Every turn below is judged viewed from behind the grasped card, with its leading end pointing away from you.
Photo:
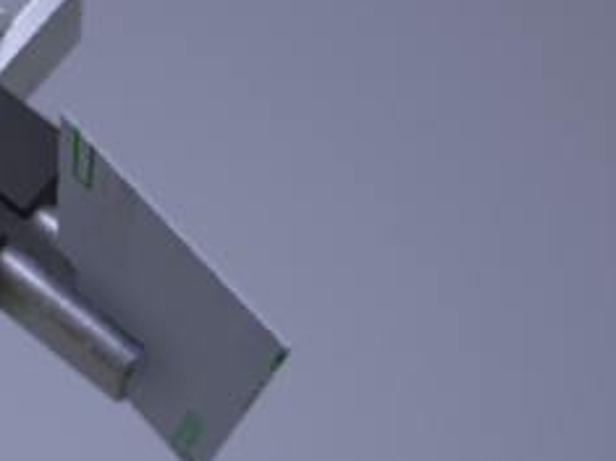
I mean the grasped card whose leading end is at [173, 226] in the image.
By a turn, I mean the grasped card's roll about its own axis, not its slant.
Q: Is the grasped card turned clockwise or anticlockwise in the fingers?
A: Anticlockwise
